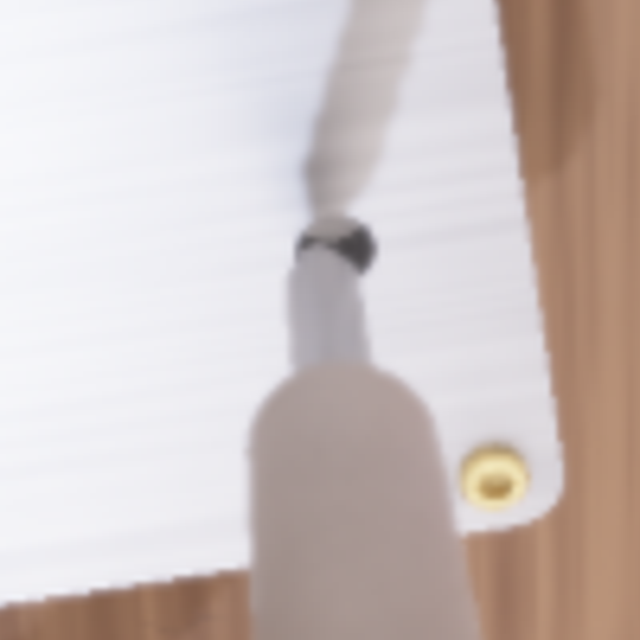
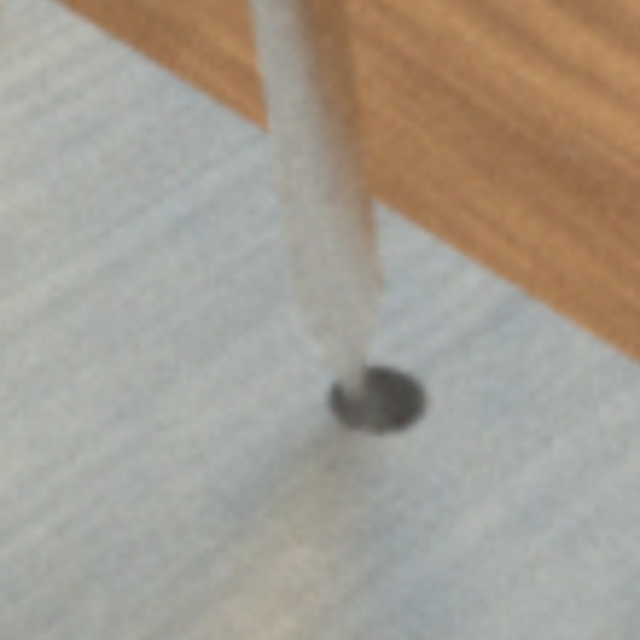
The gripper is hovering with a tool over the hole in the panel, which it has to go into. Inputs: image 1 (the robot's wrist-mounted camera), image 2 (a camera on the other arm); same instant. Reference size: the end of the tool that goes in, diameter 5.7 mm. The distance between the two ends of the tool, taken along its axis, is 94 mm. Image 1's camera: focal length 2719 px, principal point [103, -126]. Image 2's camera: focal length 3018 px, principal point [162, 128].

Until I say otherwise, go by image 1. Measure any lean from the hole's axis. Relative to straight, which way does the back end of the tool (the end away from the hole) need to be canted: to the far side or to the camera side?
Far side

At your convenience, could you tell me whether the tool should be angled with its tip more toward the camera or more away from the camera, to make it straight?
Toward

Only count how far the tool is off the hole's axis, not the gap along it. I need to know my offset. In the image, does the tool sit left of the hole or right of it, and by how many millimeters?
Left of it, 1.3 mm

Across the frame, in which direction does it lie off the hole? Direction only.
left

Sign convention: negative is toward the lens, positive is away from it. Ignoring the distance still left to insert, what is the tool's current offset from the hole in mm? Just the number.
-0.8

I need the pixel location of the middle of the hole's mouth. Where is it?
[335, 250]

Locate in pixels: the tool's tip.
[317, 247]

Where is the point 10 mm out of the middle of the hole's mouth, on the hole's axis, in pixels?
[346, 325]

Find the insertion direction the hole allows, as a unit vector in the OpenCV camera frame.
[0.00, -0.42, 0.91]

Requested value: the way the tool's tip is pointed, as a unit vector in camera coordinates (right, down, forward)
[0.03, -0.22, 0.98]

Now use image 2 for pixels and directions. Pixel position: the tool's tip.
[354, 398]

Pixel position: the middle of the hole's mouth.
[377, 399]

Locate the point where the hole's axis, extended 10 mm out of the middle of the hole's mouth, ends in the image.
[384, 282]

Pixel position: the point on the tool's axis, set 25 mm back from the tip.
[306, 57]

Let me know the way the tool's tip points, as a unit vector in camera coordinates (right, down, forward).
[0.15, 0.86, 0.49]

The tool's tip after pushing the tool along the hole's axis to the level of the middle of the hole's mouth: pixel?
[354, 403]

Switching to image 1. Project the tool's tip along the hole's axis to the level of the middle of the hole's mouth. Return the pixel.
[316, 244]
